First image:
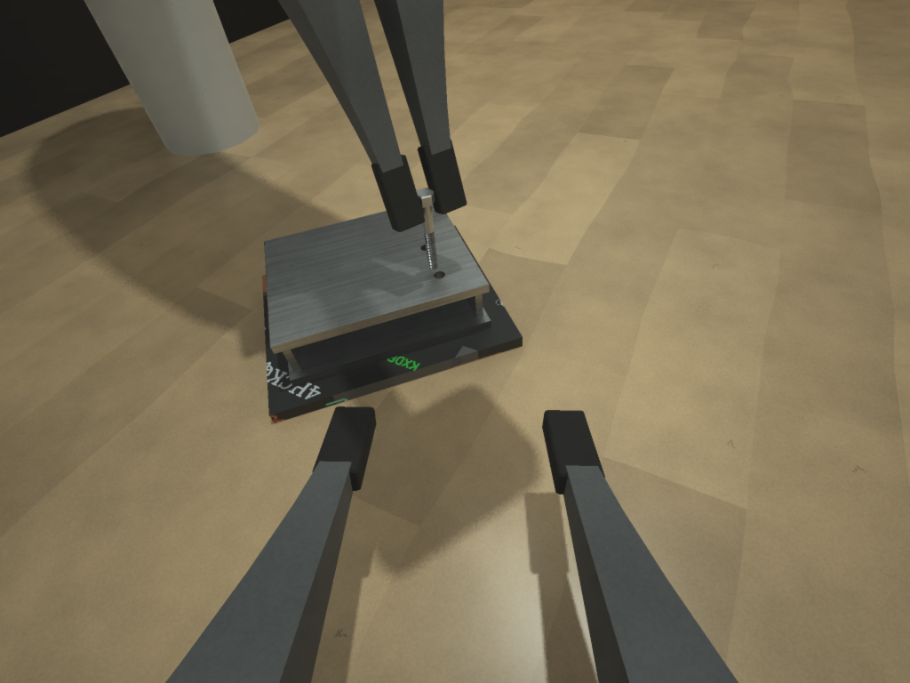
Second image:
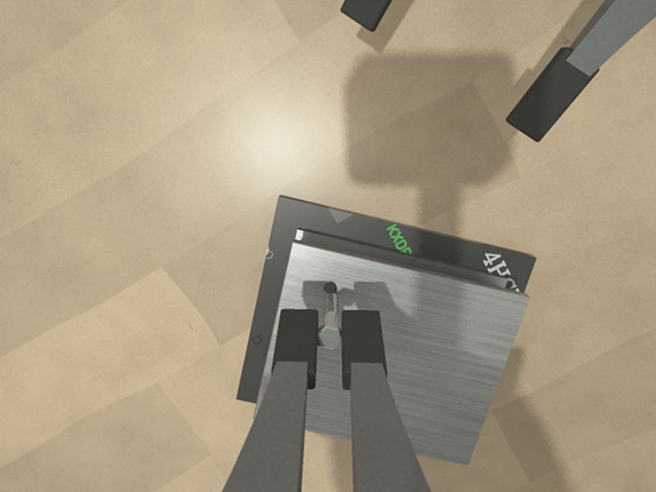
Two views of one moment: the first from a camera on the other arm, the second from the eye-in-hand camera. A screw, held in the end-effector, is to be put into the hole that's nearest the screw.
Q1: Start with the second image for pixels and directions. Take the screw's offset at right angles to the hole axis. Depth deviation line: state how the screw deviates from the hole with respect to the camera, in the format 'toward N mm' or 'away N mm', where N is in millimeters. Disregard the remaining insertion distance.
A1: away 3.0 mm
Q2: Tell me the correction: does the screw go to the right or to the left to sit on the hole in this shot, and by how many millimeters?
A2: To the left, 1.0 millimeters
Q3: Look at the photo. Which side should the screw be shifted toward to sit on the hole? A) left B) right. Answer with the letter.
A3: A
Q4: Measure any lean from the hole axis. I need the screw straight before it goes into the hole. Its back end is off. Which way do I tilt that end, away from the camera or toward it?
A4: Away from the camera.
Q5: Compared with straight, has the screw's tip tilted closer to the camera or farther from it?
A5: Farther from the camera.
